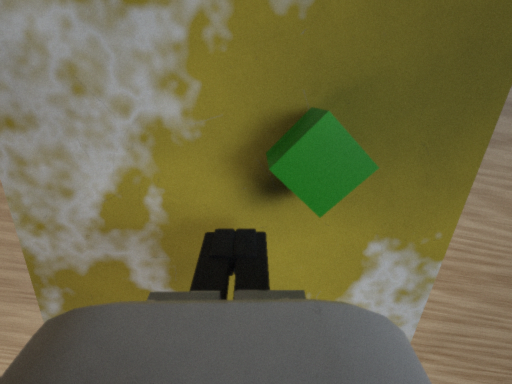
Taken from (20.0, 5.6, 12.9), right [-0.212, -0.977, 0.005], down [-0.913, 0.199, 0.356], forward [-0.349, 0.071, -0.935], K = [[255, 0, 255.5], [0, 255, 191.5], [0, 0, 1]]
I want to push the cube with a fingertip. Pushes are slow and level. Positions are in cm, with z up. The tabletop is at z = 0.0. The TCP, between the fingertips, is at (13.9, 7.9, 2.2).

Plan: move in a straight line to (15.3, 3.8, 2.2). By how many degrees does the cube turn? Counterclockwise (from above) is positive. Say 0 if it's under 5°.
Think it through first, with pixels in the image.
The push goes from (236, 238) to (316, 195).
In the image, it goes mostly right.
The center of mass is at (315, 159). Projected to the push's height, it's at (318, 162).
The push's line passes below the center of mass.
Pushing right, below the center of mass, turns it counterclockwise.
Answer: 36

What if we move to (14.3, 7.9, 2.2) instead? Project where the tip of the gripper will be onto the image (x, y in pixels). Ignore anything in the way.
(233, 230)
